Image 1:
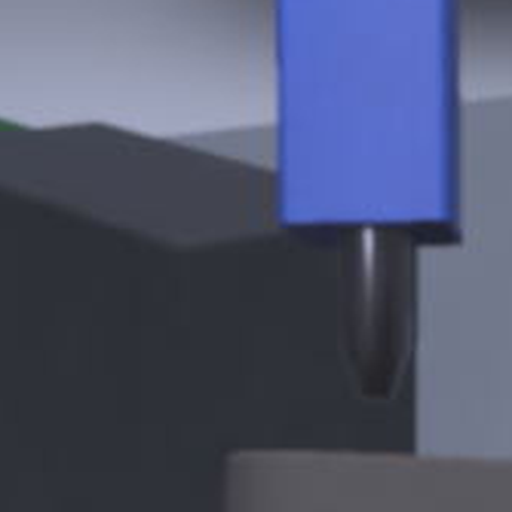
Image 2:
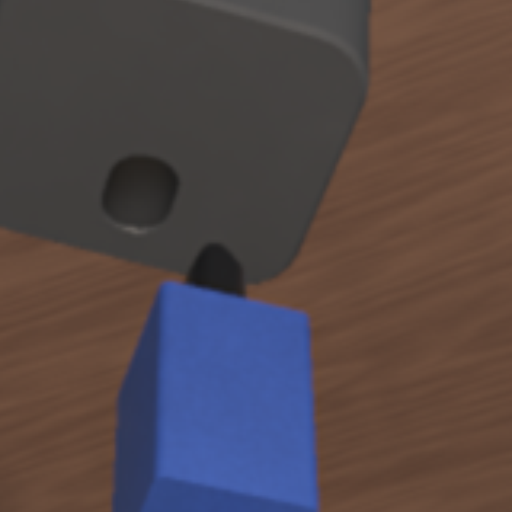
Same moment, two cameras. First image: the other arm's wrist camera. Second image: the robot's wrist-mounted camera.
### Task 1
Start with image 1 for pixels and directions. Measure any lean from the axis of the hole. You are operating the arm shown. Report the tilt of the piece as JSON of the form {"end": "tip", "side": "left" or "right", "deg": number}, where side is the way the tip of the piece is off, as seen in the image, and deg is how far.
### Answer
{"end": "tip", "side": "right", "deg": 3}
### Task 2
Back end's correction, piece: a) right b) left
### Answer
a
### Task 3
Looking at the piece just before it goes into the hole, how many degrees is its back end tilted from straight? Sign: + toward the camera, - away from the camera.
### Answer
+3°
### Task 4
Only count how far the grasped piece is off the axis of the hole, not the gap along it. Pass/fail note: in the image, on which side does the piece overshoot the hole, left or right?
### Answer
Left
